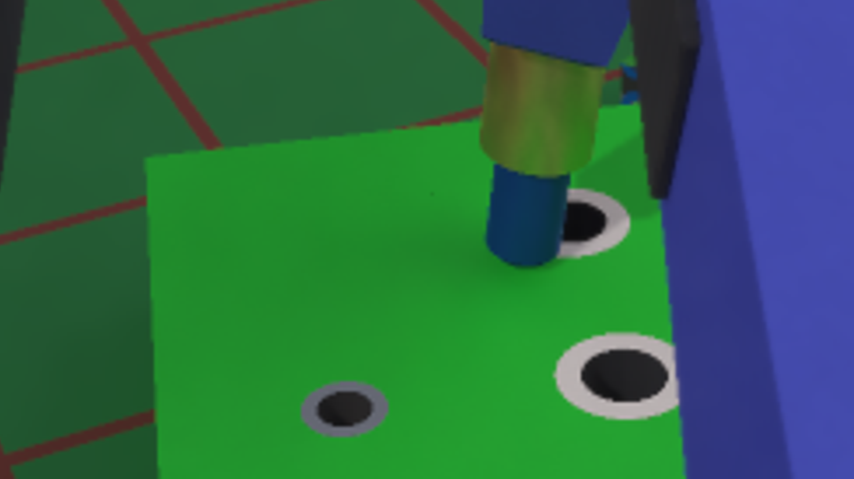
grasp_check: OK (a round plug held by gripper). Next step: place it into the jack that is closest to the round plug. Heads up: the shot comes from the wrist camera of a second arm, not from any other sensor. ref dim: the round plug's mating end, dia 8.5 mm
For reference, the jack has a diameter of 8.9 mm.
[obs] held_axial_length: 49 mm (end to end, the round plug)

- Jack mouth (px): (568, 222)
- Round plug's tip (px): (521, 252)
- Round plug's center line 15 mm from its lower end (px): (536, 136)
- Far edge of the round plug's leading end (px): (521, 237)
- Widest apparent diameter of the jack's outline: 78 px
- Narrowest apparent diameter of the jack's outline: 43 px
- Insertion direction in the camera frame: [0.05, 0.92, 0.38]
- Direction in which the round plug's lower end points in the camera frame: [-0.09, 0.92, 0.39]
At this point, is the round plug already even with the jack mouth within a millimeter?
Yes
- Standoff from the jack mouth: 0.6 mm
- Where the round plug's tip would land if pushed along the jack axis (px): (521, 256)
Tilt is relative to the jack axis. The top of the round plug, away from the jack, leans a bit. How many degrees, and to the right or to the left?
8.0° to the right
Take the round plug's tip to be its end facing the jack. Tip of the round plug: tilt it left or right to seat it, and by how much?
Right by 8.0°
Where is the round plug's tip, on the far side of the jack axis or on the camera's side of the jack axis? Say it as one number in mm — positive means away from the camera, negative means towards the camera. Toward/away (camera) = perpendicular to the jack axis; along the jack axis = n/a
-6.8
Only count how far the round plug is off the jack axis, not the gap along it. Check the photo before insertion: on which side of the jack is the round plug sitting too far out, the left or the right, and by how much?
The left, 5.3 mm
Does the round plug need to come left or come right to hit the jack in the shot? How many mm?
Right, 5.3 mm
